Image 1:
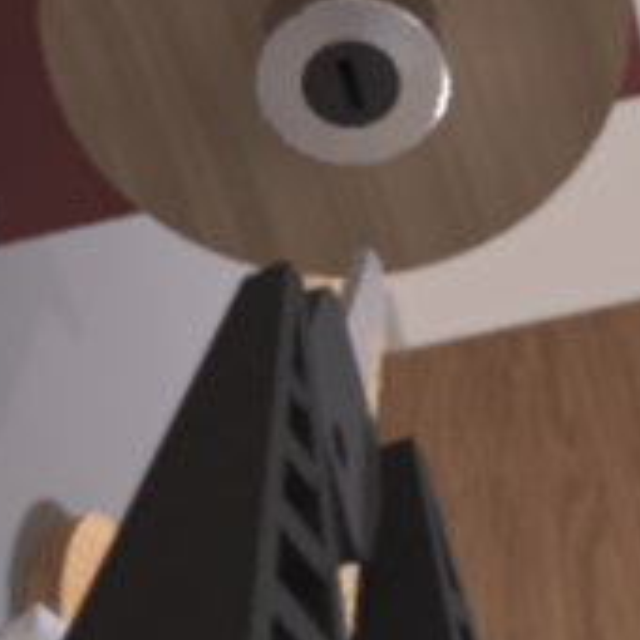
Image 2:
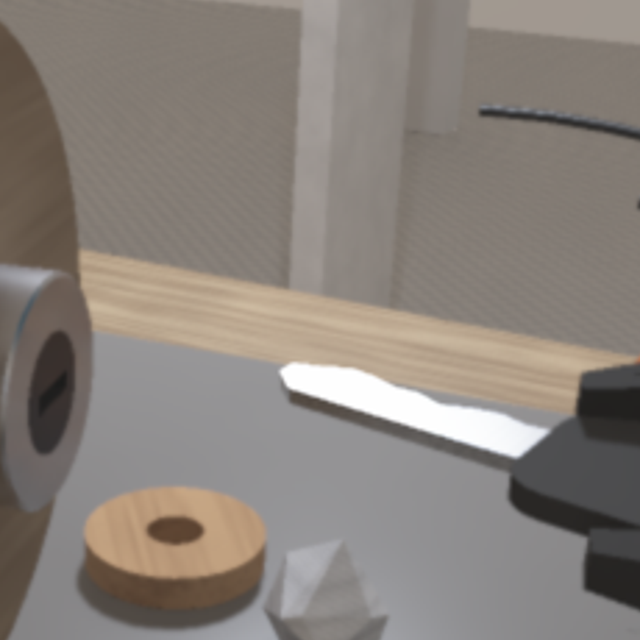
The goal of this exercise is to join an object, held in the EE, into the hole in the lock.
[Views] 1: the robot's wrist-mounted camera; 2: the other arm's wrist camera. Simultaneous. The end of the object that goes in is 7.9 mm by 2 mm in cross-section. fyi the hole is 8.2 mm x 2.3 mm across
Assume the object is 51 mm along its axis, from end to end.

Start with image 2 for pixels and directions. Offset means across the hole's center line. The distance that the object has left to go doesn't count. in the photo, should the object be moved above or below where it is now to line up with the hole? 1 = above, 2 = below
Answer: 2
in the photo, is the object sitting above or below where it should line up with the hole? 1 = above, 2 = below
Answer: 1
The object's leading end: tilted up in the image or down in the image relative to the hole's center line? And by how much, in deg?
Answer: 8° up
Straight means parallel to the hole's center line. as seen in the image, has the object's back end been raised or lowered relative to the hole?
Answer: it's been lowered.
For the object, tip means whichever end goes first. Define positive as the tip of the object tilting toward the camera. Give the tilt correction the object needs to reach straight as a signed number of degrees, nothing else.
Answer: 19
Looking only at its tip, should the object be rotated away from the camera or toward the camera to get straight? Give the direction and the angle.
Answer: Toward the camera, 19°
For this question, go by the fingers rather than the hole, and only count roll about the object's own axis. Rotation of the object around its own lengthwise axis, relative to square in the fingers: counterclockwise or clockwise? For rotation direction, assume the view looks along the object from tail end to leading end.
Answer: clockwise
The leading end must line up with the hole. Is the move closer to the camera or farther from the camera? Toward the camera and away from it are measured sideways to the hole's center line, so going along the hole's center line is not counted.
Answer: closer
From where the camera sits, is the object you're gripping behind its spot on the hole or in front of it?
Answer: Behind
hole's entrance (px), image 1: (350, 84)
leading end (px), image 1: (374, 272)
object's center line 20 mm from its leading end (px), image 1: (356, 332)
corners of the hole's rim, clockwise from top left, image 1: (334, 61), (350, 57), (366, 107), (351, 111)
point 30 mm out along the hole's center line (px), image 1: (345, 216)
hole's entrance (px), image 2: (52, 393)
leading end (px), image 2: (286, 376)
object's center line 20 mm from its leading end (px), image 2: (443, 424)
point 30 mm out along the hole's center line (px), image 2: (319, 431)
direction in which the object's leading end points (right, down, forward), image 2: [-0.78, -0.28, 0.55]
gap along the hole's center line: 23.2 mm
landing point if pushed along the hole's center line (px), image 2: (95, 350)
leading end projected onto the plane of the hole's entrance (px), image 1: (375, 166)
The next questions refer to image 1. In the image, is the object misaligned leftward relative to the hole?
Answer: No
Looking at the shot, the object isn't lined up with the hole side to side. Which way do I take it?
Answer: Left
